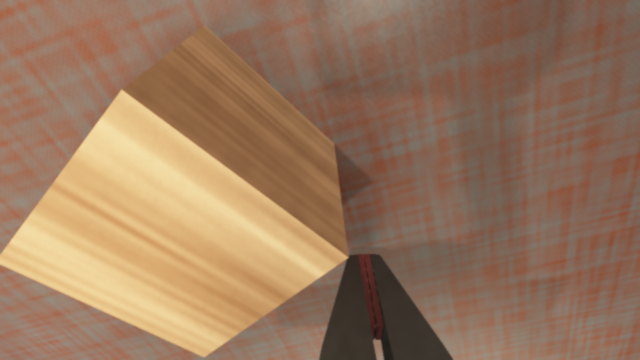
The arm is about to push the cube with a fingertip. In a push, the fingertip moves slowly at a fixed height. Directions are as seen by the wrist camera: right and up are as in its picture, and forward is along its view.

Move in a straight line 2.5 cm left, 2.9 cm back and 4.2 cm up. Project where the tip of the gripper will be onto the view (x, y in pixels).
[288, 136]

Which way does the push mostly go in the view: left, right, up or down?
up

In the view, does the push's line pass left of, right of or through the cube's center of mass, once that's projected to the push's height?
Right of it

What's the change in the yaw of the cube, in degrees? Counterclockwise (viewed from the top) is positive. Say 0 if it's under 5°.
31

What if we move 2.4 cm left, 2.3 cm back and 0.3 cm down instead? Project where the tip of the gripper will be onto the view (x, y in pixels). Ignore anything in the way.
[294, 287]

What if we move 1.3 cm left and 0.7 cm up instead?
[328, 241]

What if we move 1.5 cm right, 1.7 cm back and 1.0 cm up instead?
[417, 239]
